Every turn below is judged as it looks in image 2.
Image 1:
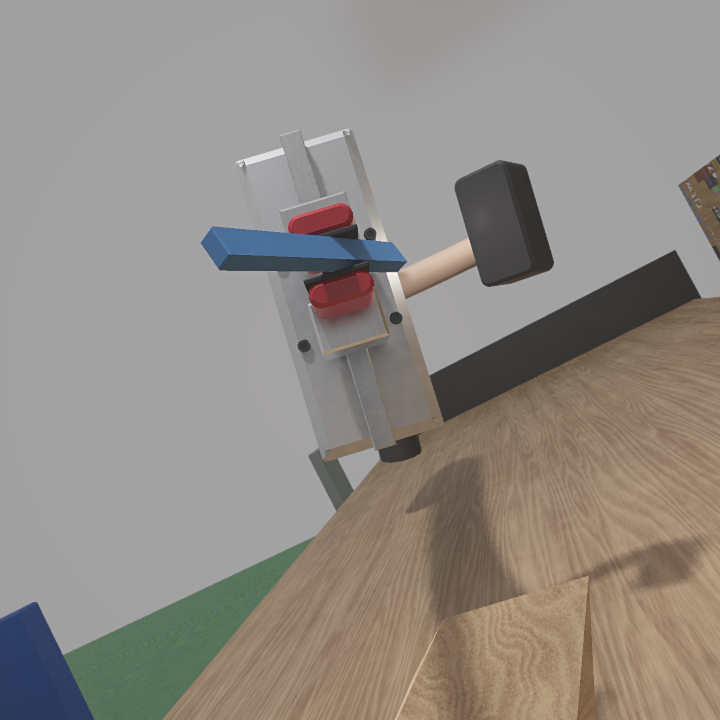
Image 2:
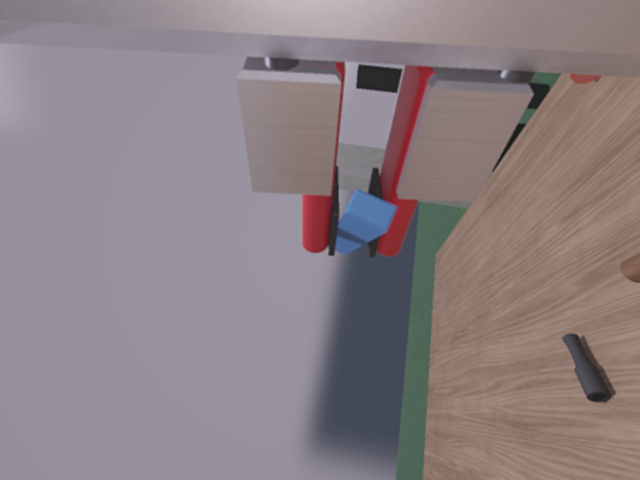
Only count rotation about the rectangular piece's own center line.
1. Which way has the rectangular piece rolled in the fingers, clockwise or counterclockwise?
Clockwise

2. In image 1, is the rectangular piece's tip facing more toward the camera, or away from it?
Toward

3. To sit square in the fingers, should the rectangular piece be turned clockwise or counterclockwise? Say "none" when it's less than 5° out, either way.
Counterclockwise
